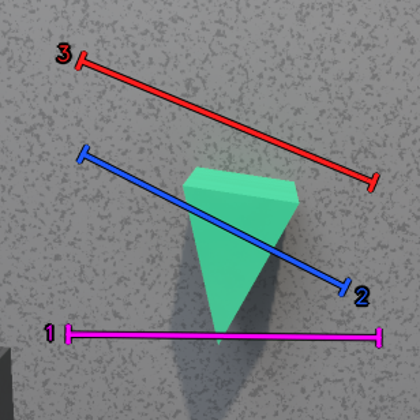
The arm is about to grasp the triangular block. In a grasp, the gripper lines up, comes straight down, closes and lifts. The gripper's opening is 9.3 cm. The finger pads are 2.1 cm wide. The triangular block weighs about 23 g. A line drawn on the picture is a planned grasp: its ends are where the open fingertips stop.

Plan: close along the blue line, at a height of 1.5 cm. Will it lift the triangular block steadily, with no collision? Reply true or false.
true
